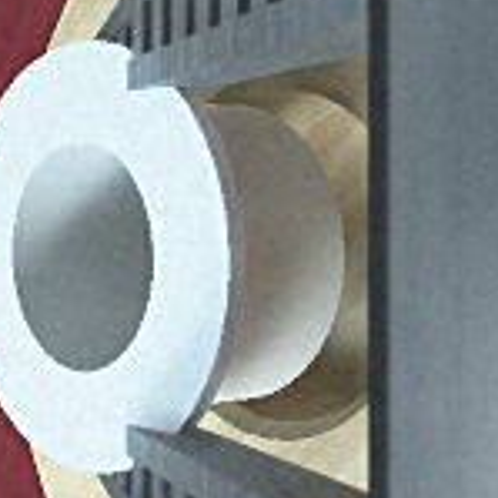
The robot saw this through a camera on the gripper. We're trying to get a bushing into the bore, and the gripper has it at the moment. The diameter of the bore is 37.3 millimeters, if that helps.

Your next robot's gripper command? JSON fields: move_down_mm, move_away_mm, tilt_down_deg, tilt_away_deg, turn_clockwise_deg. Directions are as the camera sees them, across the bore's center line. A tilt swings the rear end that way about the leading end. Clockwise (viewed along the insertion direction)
{"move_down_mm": 0.6, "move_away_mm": 1.1, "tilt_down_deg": 0, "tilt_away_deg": 0, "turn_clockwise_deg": 0}
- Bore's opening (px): [267, 256]
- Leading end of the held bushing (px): [231, 251]
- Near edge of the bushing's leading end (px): [343, 248]
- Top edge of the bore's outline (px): [261, 91]
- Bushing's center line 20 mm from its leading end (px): [85, 256]
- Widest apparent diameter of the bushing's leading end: 291 px
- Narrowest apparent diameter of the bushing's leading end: 206 px
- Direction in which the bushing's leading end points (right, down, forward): [0.82, -0.01, 0.57]
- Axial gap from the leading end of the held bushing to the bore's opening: 6.7 mm
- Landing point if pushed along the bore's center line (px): [274, 250]
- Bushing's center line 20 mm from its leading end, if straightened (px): [86, 255]
